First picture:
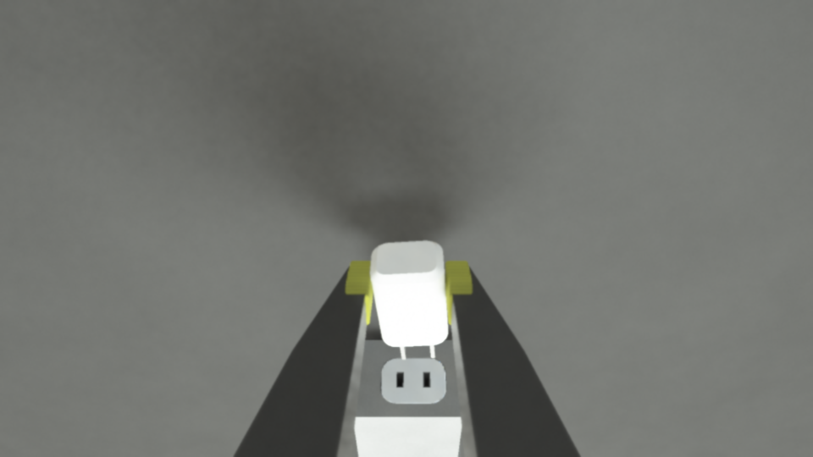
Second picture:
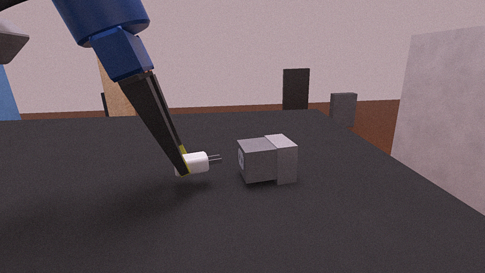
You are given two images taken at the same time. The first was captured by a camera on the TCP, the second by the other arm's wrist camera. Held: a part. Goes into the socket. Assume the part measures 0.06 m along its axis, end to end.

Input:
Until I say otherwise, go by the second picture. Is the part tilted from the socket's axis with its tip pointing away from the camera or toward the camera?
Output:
Away
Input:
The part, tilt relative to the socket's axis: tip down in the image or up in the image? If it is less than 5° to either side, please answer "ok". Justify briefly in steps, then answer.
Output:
Tip at (220, 158)
50 mm back along its center line: (182, 165)
If it were straight, that would be at (182, 163)
The difference has a component of 1.6 px down in the image
At about 0.79 px/mm, that's 1.6 / 0.79 = 2.0 mm
Its rear end leans asin(2.0 / 50) = 2° that way, so its tip points up in the image
Answer: ok
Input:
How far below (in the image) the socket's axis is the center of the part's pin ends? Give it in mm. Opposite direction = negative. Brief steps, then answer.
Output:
Tip at (220, 158), socket at (240, 158)
Gap along the axis ≈ 26.3 mm
Pushed straight in, it lands at (240, 156)
Its miss has a component of 2.7 px up in the image
Scale that way ≈ 0.75 px/mm
Offset = 2.7 / 0.75 = 3.6 mm
Answer: -3.6
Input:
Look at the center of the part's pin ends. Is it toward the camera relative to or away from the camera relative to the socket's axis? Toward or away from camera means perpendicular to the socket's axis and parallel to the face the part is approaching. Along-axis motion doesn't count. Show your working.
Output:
The second picture: tip at (220, 158), socket at (240, 158)
The first picture: tip at (418, 352), socket at (413, 379)
Let g be the gap along the axis, d the offset away from the second picture's camera, and s the offset downward in the second picture
s ≈ -3.5 mm
In the second picture it looks 26.0 mm out along the axis: 0.98 g + 0.19 d = 26.0
In the first picture it looks 2.2 mm across the axis (right is positive): 0.91 d - 0.41 s = 2.2
Solving: g = 26.4 mm, d = 0.8 mm
Answer: Away
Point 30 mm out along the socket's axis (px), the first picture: (413, 342)
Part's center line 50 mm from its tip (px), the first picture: (408, 275)
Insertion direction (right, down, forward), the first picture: [0.00, 0.73, 0.68]
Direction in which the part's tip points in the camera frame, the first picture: [0.08, 0.73, 0.68]
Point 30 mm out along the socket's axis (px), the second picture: (218, 161)
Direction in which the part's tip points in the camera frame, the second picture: [0.95, -0.13, 0.28]
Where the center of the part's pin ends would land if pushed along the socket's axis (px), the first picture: (418, 385)
